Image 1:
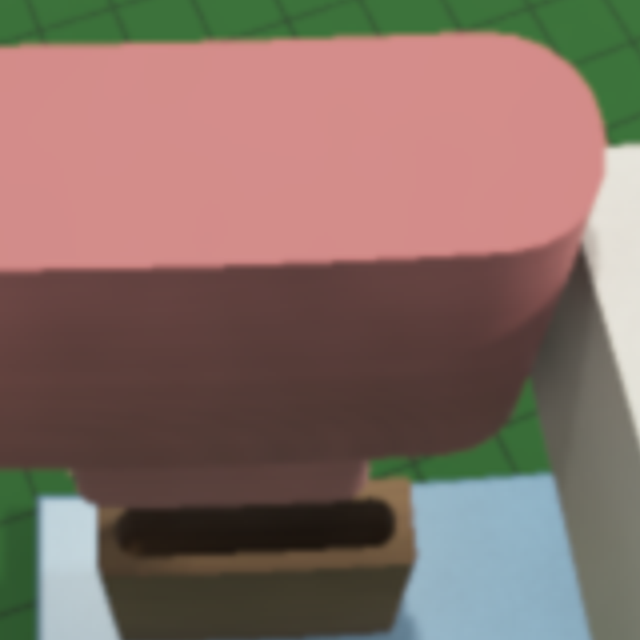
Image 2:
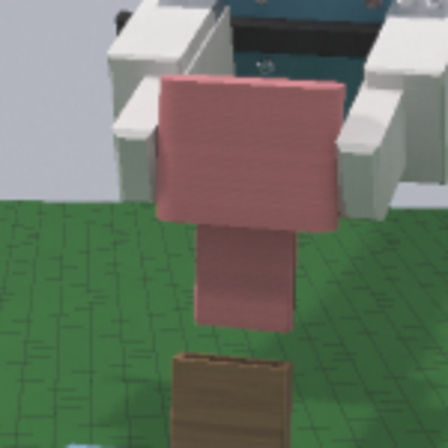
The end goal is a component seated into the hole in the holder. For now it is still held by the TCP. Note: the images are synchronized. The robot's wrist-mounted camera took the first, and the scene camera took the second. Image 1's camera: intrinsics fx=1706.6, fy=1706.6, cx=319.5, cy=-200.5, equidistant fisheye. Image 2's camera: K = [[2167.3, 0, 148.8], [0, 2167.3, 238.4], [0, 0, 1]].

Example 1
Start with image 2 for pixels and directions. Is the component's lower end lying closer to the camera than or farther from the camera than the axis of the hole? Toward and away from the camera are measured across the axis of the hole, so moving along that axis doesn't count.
Closer

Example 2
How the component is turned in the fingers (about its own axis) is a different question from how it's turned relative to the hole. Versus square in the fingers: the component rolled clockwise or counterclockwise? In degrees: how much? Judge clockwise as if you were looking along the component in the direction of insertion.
0°

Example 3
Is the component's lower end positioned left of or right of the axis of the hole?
Right

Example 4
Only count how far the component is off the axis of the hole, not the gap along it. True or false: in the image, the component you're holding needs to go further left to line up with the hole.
True

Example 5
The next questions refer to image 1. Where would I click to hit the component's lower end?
(221, 482)

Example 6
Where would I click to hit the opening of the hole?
(255, 528)

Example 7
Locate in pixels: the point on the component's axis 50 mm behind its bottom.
(212, 264)

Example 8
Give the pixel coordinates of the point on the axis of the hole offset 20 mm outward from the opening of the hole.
(256, 466)

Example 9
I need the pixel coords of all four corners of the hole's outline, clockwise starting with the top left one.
(114, 506), (393, 495), (397, 546), (115, 558)

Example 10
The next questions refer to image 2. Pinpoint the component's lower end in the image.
(243, 326)

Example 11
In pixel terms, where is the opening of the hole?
(232, 360)

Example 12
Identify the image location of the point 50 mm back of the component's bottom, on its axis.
(249, 143)

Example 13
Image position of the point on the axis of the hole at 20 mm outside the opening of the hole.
(235, 288)

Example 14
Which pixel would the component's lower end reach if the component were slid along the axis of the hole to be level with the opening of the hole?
(242, 362)

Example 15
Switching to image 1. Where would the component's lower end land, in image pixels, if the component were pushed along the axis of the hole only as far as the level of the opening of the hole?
(222, 512)

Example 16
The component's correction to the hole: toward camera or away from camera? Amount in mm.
Toward camera, 2 mm.
